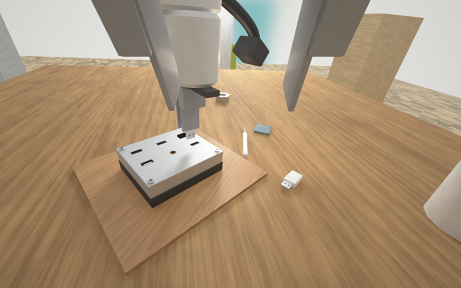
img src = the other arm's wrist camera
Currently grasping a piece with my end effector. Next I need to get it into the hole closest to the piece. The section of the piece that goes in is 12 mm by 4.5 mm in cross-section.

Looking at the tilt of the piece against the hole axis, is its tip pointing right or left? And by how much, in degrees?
Hard to tell from this view: somewhere between 21 degrees left and 9 degrees right. I'd look again from closer, or from another side.
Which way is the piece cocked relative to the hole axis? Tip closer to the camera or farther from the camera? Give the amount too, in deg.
Hard to tell from this view: somewhere between 5 degrees closer and 27 degrees farther. A closer look or another angle would help.
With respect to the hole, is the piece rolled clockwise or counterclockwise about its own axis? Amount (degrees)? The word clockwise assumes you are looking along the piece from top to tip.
Can't tell exactly from this view: somewhere between 28 degrees clockwise and 23 degrees counterclockwise. I'd look again from closer, or from another side.
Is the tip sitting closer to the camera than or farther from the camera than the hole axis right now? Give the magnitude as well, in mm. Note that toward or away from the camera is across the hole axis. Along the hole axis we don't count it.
Hard to tell from this view: somewhere between 11.0 mm closer and 0.0 mm. I'd look again from closer, or from another side.
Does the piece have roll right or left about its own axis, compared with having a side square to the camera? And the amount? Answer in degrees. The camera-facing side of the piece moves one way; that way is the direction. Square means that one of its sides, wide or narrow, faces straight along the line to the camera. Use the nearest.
Unclear from this view: somewhere between 2 degrees right and 53 degrees right. I'd look again from closer, or from another side.
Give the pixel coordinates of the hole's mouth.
[194, 143]
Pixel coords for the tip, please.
[190, 137]
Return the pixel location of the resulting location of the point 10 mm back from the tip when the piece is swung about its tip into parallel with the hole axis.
[190, 131]
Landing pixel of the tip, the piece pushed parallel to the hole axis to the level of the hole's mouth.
[191, 145]
